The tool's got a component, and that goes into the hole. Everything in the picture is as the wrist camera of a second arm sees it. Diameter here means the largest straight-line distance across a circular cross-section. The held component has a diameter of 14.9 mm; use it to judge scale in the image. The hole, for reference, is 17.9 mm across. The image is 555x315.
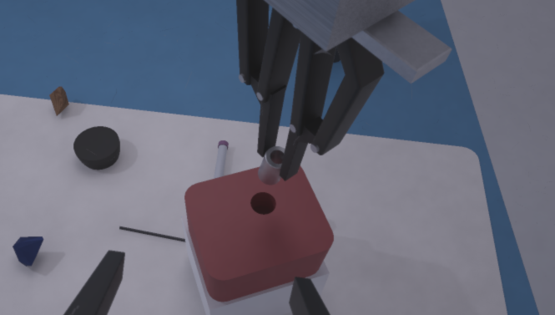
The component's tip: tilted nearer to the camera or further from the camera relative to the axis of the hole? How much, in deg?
Further, 6 deg
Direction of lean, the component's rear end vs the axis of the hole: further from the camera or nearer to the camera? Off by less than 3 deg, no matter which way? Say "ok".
Nearer
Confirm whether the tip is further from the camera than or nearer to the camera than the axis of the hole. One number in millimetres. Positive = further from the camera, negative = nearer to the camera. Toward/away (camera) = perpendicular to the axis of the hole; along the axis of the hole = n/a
0.7
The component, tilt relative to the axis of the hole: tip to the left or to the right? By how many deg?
Left, 7 deg
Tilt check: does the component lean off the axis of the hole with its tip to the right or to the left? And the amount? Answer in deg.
Left, 7 deg
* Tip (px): (269, 174)
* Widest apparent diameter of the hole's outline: 26 px
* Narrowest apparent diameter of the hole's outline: 22 px
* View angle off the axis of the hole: 29 deg
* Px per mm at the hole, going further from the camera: 1.2
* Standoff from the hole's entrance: 36.6 mm
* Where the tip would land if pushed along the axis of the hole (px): (264, 202)
